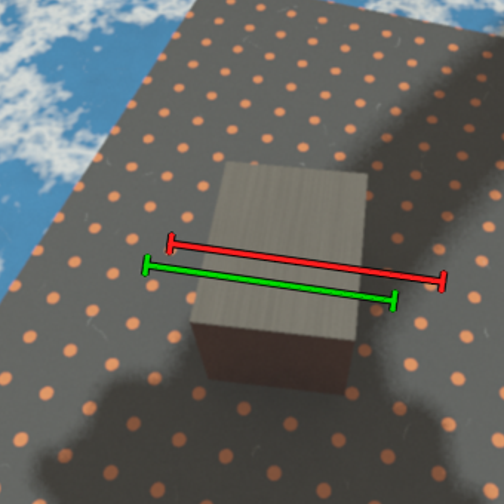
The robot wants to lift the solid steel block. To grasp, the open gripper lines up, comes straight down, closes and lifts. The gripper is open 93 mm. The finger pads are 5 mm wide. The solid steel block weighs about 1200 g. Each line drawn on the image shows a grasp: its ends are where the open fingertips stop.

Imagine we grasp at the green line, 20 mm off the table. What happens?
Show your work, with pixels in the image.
Open fingertips: [146, 265] and [393, 300]
Way in: clear.
The fingers overlap it by 30 mm from their tips.
Width at the pads: 50 mm
Once gripped, the pads press on it head-on.
Weight: about 1200 g
Center of mass: [285, 279], 1 mm horizontally from the middle of where it's gripped
The pads can hold that.
Answer: It's held firmly, and lifts cleanly.
